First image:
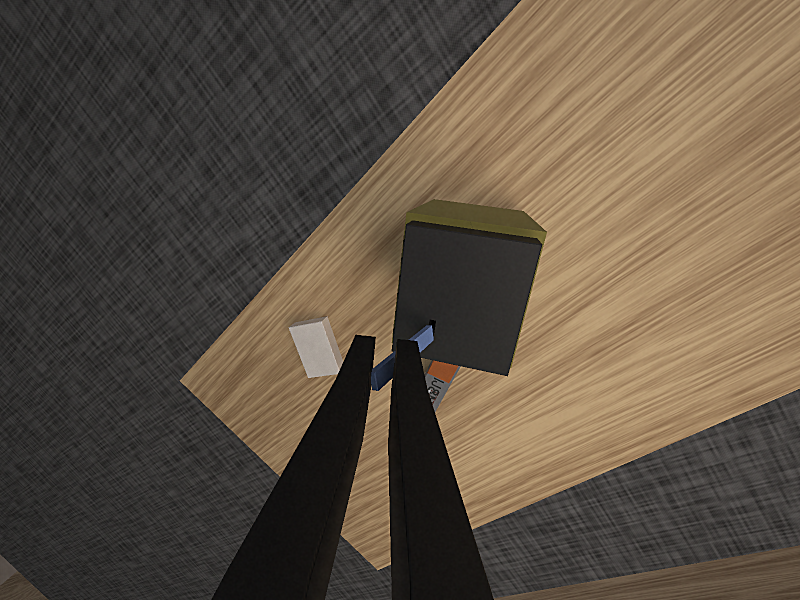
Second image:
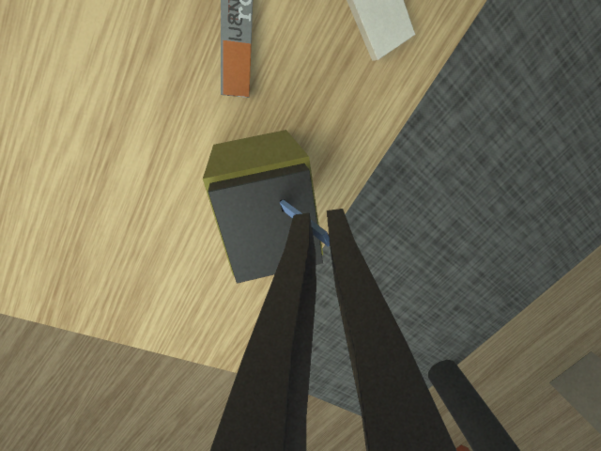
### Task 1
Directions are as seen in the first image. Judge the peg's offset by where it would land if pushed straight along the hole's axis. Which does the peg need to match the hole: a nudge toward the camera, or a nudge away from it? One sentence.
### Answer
It needs a nudge toward the camera.
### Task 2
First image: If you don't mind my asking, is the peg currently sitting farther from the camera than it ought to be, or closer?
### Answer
farther
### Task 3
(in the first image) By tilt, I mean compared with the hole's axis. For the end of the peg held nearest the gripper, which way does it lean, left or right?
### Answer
left
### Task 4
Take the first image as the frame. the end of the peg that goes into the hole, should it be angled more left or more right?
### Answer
left
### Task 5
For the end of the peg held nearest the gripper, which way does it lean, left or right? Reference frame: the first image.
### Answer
left
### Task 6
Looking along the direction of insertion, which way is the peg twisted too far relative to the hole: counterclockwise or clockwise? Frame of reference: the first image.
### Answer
counterclockwise
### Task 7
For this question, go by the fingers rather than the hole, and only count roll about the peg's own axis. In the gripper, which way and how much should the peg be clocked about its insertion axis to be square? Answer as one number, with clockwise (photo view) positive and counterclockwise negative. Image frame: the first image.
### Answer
16°
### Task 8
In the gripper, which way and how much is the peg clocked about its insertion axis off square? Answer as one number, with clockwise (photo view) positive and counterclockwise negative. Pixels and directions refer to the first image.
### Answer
-16°
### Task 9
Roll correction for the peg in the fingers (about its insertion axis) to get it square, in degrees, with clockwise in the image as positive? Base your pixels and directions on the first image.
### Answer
16°
